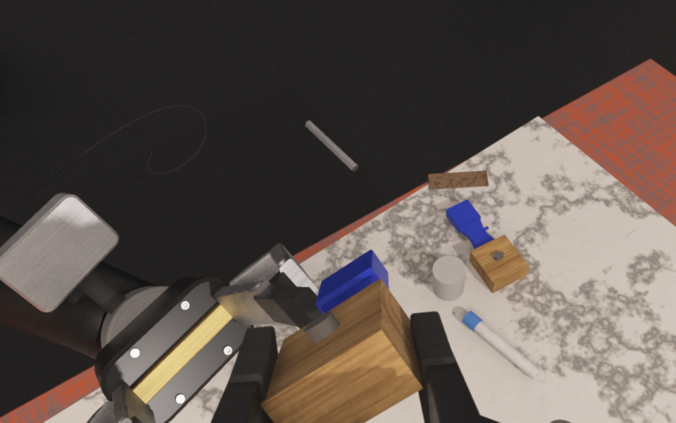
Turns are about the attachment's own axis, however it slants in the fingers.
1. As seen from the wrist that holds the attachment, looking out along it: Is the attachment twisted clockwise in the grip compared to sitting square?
No
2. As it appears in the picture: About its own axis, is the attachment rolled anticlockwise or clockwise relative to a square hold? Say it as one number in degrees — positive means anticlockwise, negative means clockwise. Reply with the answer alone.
+28.9
